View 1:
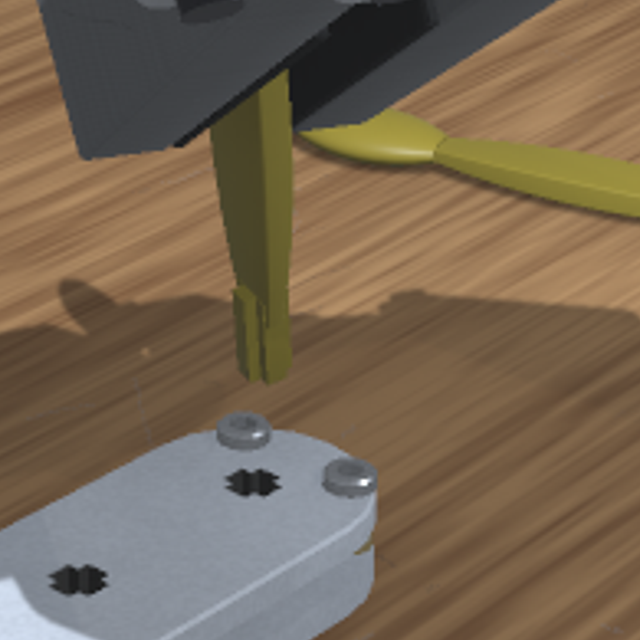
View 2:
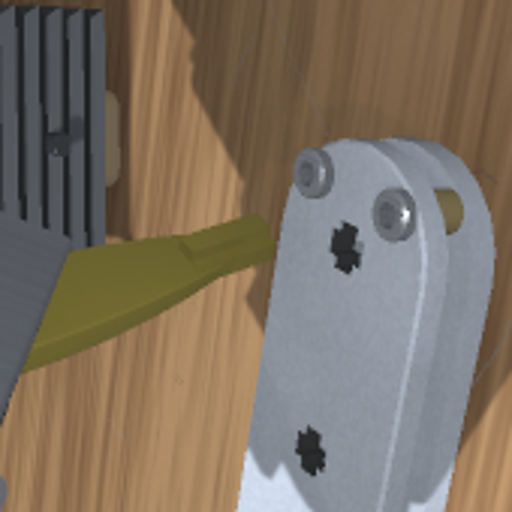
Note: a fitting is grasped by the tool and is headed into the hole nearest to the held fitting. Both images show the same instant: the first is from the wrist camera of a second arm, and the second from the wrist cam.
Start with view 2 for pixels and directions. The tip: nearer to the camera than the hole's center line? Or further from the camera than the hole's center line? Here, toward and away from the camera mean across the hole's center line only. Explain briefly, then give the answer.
View 2: tip at [260, 237], hole at [346, 248]
View 1: tip at [265, 369], hole at [252, 482]
Let g be the gap along the axis, d the offset away from view 2's camera, and s the offset downward in view 2
s ≈ -1.9 mm
In view 2 it looks 8.8 mm out along the axis: 0.78 g + 0.62 d = 8.8
In view 1 it looks 1.3 mm across the axis (right is positive): -0.95 d - 0.32 s = 1.3
Solving: g = 11.9 mm, d = -0.7 mm
=> nearer

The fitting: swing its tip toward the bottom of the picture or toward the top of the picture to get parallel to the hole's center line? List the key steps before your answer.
Tip at [260, 237]
20 mm back along its center line: [94, 292]
If it were straight, that would be at [85, 249]
The difference has a component of 43.2 px toward the bottom of the picture
At about 10.66 px/mm, that's 43.2 / 10.66 = 4.1 mm
Its back end leans asin(4.1 / 20) = 12° that way, so its tip points toward the top of the picture
=> down

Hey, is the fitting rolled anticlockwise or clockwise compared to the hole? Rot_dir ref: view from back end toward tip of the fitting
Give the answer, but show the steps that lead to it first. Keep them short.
Across its tip, its midline runs from [246, 223] to [274, 251]
Matched to the hole, that would run from [245, 229] to [275, 244]
So it's rolled about 19° clockwise
=> clockwise
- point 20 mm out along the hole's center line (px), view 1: [251, 299]
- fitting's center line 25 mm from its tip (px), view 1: [250, 149]
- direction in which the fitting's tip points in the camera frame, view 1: [-0.01, 0.63, 0.77]
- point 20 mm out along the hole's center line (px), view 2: [190, 261]
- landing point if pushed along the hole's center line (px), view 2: [349, 230]
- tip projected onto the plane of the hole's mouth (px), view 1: [265, 475]
